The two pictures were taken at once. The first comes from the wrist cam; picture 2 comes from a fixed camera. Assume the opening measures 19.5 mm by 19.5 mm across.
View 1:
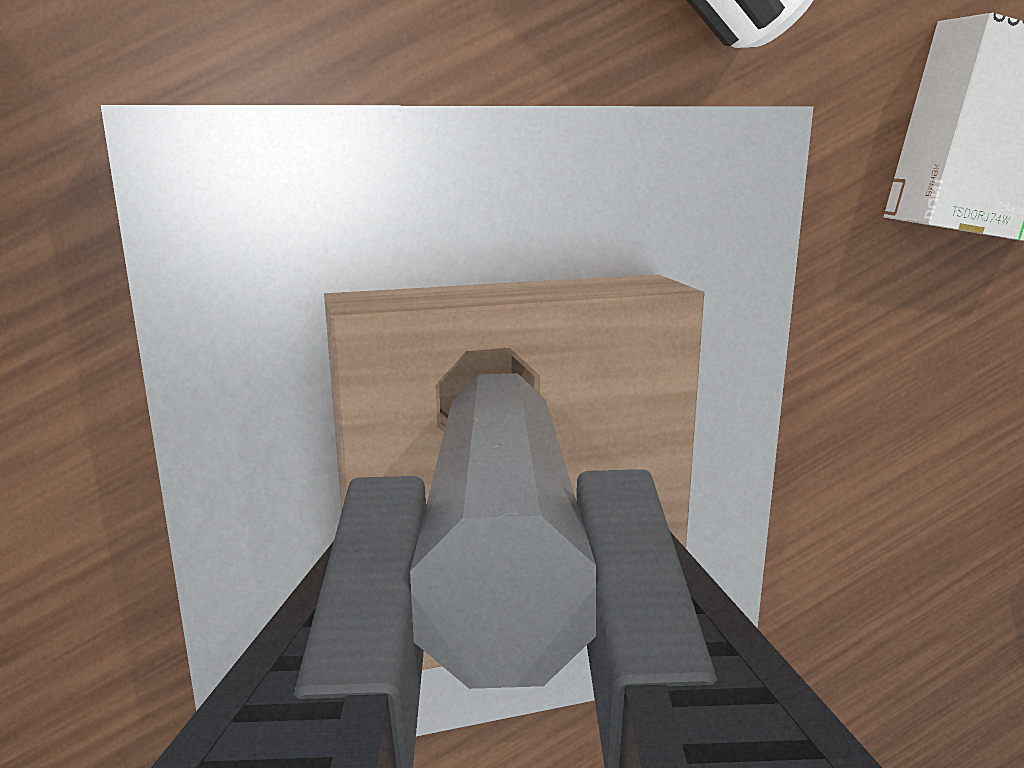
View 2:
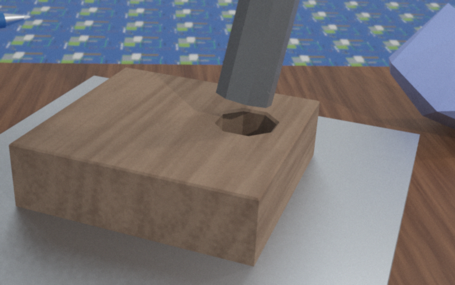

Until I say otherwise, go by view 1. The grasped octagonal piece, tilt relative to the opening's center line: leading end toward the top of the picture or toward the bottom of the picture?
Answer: down

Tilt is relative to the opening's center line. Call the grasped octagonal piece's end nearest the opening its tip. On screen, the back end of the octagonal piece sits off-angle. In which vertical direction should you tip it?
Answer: Down

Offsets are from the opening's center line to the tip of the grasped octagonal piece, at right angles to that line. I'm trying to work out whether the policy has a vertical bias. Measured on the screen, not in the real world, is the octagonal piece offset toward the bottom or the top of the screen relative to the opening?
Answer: Bottom

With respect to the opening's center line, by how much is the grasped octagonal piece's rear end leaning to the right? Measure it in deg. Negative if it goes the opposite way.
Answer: -14

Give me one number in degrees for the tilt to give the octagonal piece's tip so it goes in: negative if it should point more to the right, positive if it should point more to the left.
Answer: +14°

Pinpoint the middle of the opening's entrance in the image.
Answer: (488, 400)

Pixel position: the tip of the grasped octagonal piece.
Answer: (499, 420)

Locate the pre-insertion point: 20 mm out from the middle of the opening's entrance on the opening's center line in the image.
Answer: (516, 436)

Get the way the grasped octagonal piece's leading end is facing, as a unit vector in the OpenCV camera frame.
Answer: [-0.02, -0.20, 0.98]

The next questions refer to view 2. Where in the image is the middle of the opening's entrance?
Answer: (245, 121)

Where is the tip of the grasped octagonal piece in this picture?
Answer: (243, 99)

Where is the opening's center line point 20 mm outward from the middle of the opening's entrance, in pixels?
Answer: (249, 65)

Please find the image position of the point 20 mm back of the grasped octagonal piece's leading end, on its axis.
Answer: (258, 40)

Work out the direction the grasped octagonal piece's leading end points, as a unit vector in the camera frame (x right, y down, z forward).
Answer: [-0.24, 0.94, 0.25]

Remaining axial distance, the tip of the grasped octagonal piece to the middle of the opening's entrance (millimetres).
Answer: 8.0 mm

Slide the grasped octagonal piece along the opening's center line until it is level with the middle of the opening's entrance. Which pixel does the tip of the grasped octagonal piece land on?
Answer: (242, 120)

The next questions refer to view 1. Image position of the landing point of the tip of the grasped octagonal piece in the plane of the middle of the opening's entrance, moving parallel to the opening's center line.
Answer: (489, 406)

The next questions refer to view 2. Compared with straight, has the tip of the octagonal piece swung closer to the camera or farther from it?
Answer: closer
